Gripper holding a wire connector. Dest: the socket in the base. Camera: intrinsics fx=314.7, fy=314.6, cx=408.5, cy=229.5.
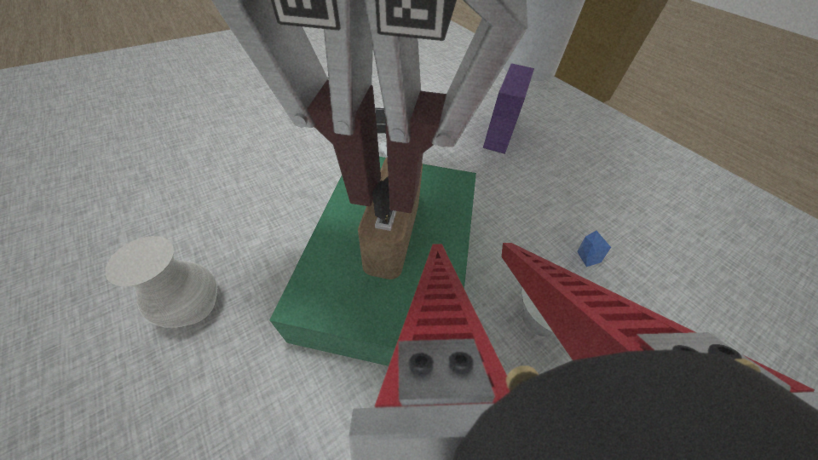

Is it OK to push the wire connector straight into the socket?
Not yet. Tilt the wire connector's top 2° right, pivoting on its bottom. Turn it 23° counterclockwise, as seen from its top. Then guide it straight in.
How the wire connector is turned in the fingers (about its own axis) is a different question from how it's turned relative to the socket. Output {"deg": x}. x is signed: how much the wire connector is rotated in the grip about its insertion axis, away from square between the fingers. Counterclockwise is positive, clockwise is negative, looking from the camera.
{"deg": -23}
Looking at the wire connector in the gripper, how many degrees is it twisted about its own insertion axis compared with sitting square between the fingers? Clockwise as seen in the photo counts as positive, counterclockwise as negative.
23°
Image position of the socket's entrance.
x=386, y=213
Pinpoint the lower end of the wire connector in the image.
x=386, y=209
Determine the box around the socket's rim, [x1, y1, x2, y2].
[378, 203, 394, 224]
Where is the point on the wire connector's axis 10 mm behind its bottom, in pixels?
x=385, y=196
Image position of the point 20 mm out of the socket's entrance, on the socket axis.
x=386, y=184
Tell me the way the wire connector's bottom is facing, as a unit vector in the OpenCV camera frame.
[-0.01, 0.59, 0.80]
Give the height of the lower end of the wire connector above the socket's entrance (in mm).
3
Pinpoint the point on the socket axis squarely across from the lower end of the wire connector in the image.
x=386, y=209
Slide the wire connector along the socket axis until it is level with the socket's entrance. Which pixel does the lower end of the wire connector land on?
x=386, y=213
